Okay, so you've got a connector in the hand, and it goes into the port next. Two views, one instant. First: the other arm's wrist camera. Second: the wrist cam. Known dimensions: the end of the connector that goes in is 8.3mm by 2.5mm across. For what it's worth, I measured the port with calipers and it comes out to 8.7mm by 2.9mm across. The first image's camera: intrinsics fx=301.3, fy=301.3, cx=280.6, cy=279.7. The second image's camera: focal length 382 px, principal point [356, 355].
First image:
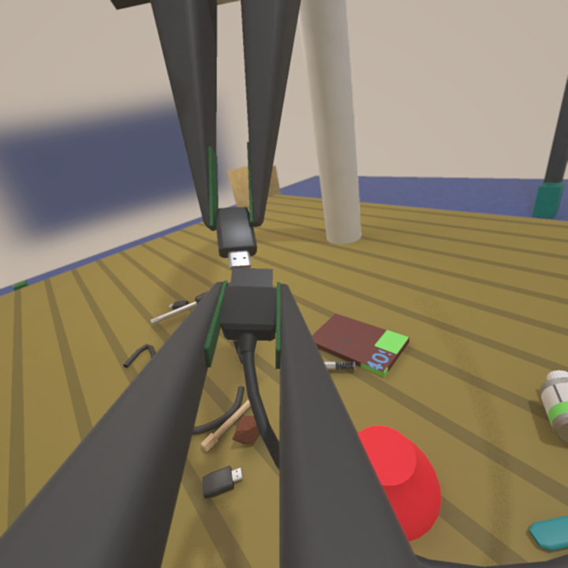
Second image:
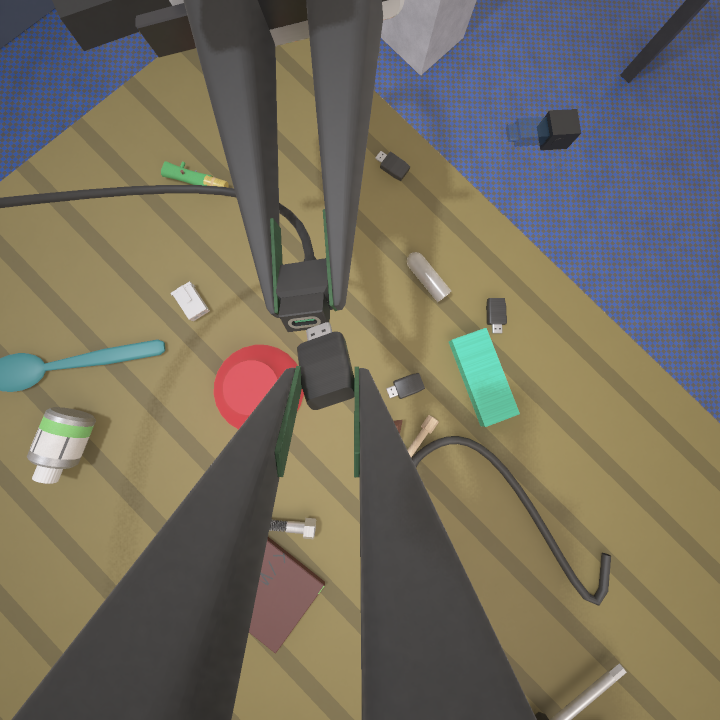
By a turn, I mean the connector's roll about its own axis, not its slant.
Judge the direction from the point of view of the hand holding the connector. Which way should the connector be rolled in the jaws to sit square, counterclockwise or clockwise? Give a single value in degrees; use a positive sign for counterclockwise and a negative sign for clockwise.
-17
